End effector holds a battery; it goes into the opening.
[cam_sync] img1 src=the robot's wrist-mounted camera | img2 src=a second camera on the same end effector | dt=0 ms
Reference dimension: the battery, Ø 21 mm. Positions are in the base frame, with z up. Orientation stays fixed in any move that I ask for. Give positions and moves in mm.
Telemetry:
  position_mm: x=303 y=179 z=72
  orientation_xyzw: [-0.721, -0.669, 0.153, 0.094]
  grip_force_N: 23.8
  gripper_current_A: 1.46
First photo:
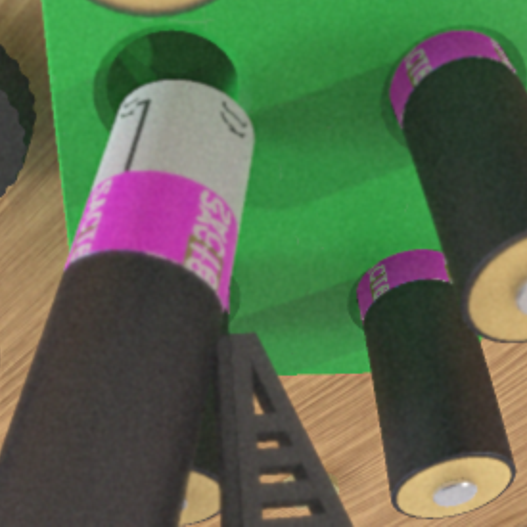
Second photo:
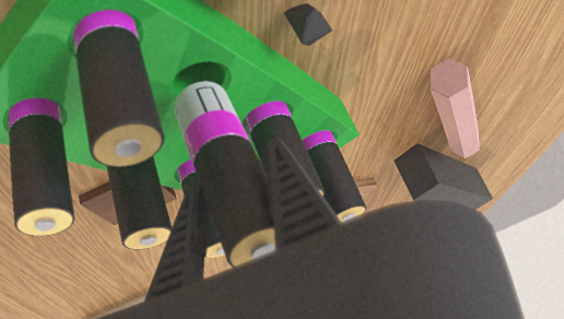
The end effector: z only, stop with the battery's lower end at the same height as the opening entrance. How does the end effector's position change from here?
x=0 y=0 z=-9

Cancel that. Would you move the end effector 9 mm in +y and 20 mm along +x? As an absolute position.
x=323 y=188 z=72
